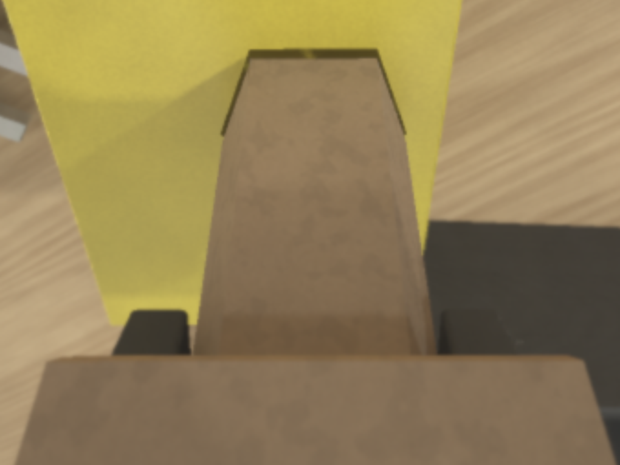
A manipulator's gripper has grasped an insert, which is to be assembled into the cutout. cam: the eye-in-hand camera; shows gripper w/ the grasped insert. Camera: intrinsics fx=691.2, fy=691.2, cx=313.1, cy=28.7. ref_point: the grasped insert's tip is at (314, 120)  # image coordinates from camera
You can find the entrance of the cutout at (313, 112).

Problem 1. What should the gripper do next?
It's lined up and straight, so slide it straight in.

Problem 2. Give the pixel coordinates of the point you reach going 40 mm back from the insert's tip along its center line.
(314, 357)

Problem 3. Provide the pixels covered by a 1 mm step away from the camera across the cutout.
4.3

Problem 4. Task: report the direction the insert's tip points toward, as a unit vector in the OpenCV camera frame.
[0.00, -0.61, 0.79]

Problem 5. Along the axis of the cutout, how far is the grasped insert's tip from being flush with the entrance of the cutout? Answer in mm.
1.7 mm

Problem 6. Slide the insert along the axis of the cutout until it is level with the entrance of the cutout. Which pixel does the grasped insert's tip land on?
(314, 113)
